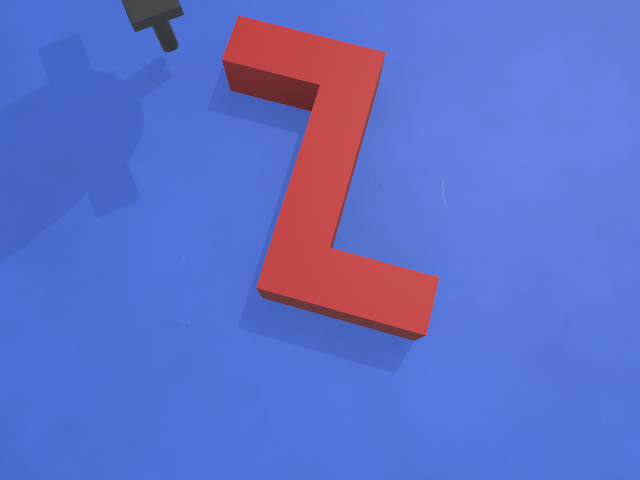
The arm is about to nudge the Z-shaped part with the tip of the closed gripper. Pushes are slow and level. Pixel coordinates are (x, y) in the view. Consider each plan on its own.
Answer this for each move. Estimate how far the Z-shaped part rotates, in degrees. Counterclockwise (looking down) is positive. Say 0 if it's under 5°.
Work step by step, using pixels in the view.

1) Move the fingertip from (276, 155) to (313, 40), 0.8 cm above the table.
Center of mass: (324, 174)
Looking along the push, its line passes 2.8 cm left of the center of mass.
Pushing on the left turns it clockwise.
Answer: -13

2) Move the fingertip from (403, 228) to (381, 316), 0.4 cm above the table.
Center of mass: (324, 174)
Looking along the push, its line passes 4.7 cm left of the center of mass.
Pushing on the left turns it clockwise.
Answer: -11

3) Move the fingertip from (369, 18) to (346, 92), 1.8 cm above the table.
Center of mass: (324, 174)
Looking along the push, its line passes 0.1 cm right of the center of mass.
That leaves almost no lever to turn it.
Answer: 0

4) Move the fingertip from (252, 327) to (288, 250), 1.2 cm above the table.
Center of mass: (324, 174)
The line of the push goes through the center of mass.
That leaves almost no lever to turn it.
Answer: 0

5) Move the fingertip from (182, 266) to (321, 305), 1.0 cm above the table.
Center of mass: (324, 174)
Looking along the push, its line passes 6.6 cm right of the center of mass.
Pushing on the right turns it counterclockwise.
Answer: 19

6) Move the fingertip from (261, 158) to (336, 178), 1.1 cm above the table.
Center of mass: (324, 174)
Looking along the push, its line passes 0.1 cm left of the center of mass.
That leaves almost no lever to turn it.
Answer: 0

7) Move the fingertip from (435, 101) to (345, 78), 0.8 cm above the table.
Center of mass: (324, 174)
Looking along the push, its line passes 6.2 cm right of the center of mass.
Pushing on the right turns it counterclockwise.
Answer: 13

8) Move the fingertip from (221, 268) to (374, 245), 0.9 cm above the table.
Center of mass: (324, 174)
Looking along the push, its line passes 4.0 cm right of the center of mass.
Pushing on the right turns it counterclockwise.
Answer: 32
